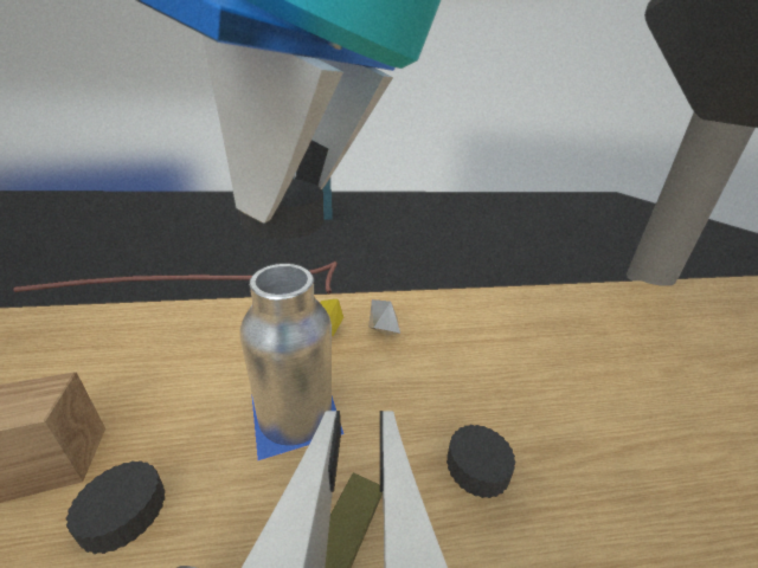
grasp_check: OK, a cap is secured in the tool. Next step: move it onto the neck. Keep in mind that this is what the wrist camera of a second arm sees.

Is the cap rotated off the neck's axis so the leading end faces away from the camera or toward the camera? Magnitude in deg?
0 deg
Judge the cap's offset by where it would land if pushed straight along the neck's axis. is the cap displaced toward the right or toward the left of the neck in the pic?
toward the right
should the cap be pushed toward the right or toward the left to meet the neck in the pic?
toward the left
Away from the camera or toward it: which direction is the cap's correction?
Toward the camera.
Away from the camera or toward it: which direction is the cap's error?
Away from the camera.
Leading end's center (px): [283, 221]
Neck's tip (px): [282, 279]
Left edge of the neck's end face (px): [250, 282]
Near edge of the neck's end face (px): [283, 297]
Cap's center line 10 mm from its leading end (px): [281, 201]
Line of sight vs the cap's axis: 66 deg
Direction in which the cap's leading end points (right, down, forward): [-0.08, 0.82, 0.57]
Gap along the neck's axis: 29.2 mm
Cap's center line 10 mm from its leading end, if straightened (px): [281, 201]
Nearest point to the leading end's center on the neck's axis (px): [276, 227]
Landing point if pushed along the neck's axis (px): [287, 272]
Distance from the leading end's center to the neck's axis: 7.1 mm
